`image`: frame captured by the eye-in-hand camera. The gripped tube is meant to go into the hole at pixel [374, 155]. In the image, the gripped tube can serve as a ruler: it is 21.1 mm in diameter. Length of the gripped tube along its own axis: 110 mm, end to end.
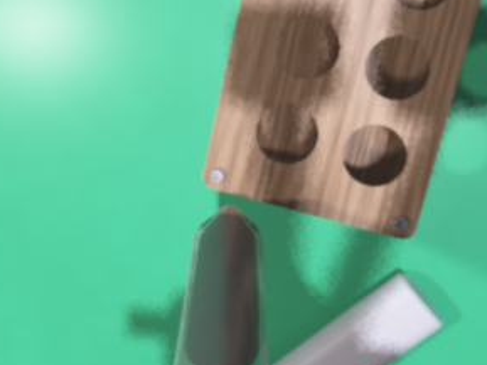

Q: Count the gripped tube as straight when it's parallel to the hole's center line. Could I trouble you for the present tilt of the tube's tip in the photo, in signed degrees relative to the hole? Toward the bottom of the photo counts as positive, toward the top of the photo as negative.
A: -13.7°
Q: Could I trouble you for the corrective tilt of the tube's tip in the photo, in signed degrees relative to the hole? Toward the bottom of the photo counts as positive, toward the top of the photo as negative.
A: +13.7°
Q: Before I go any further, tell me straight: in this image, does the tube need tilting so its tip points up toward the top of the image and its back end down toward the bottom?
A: No
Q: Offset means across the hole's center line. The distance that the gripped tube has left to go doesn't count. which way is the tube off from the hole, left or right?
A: left
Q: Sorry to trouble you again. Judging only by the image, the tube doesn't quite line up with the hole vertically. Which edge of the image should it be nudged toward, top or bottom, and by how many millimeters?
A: Top, 18.3 mm
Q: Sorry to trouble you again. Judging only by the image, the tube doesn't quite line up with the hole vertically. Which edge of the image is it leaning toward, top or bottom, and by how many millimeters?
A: Bottom, 18.3 mm
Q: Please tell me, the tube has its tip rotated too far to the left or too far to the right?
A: Too far to the left.
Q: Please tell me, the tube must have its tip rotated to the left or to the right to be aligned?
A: To the right.
